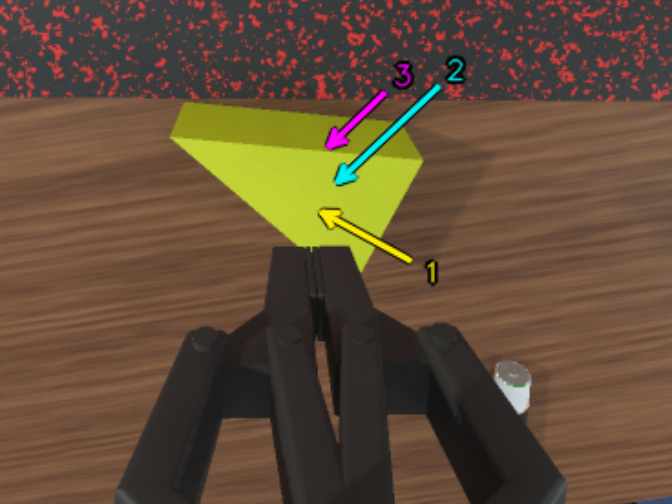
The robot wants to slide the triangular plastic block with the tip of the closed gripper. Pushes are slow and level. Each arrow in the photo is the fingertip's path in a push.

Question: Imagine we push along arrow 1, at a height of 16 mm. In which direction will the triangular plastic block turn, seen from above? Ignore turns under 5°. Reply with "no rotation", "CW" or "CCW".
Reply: CW
